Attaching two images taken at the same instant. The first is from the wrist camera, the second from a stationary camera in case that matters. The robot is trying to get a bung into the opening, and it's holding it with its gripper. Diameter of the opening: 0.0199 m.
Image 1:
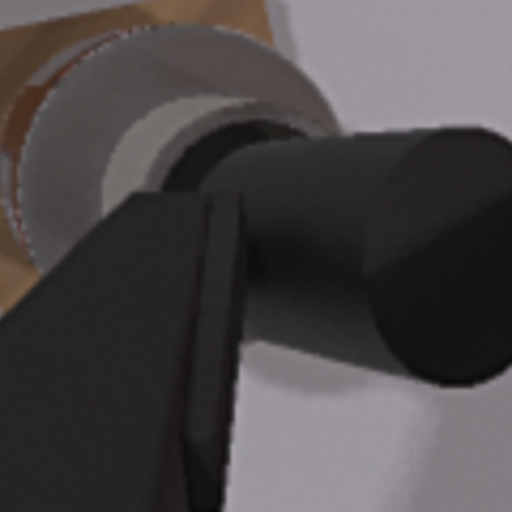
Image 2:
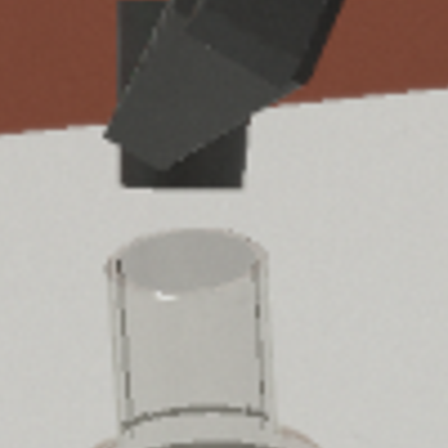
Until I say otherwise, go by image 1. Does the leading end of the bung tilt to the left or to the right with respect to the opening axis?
Left

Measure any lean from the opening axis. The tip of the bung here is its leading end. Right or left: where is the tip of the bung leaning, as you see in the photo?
left
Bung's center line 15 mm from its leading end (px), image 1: (374, 249)
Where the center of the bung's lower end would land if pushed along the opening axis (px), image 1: (241, 227)
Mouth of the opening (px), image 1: (256, 222)

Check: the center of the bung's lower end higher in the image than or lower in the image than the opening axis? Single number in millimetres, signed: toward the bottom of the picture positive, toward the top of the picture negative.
0.4
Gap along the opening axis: 12.1 mm
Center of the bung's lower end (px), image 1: (269, 241)
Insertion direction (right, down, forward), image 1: [-0.29, -0.10, 0.95]
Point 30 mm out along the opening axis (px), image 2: (174, 67)
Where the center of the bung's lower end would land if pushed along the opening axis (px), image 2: (186, 265)
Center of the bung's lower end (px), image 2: (181, 188)
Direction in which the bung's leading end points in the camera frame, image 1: [-0.64, -0.04, 0.77]
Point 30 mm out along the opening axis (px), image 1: (335, 259)
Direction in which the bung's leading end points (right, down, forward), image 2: [-0.04, 1.00, 0.03]

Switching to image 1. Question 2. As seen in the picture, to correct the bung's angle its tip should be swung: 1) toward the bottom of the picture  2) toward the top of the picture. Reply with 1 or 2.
2

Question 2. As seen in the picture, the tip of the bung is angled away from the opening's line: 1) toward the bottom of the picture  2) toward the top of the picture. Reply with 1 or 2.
1
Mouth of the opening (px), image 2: (186, 260)

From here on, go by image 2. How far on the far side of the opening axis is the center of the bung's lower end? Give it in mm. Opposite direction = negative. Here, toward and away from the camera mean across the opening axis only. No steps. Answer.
-1.5

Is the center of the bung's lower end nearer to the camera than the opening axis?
Yes
